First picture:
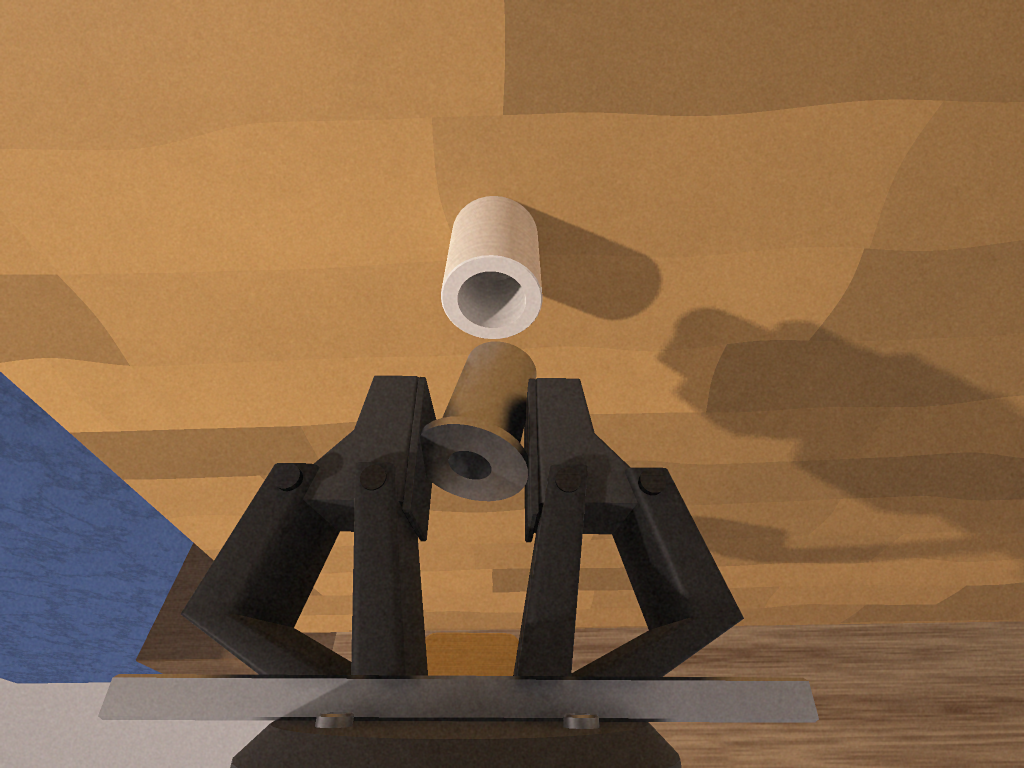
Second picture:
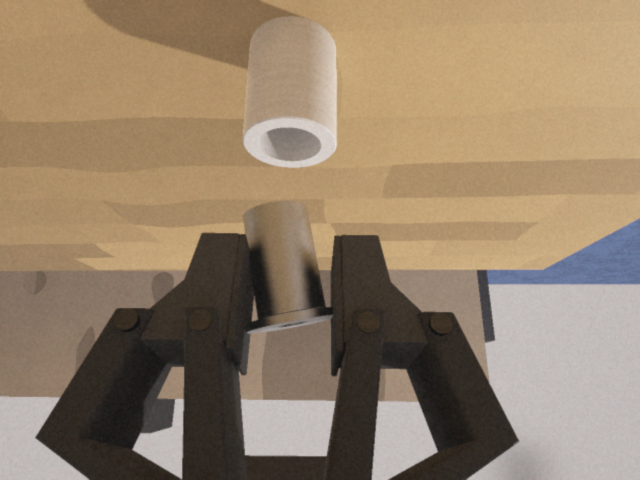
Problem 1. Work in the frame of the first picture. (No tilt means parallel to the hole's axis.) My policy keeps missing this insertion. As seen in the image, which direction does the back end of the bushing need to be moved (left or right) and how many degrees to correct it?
Right, 11.3 degrees
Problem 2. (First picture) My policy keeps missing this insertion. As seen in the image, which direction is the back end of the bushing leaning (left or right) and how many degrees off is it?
Left, 11.3 degrees
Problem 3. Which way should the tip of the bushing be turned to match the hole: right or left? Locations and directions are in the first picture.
Left
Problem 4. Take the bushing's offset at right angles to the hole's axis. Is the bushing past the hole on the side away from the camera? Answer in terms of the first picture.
Yes
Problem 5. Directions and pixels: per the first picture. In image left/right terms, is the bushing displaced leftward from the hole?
No
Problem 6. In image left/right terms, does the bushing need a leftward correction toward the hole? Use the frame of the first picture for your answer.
Yes
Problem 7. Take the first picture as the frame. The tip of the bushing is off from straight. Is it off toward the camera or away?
away
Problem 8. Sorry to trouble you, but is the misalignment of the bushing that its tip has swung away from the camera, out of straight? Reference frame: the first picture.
Yes
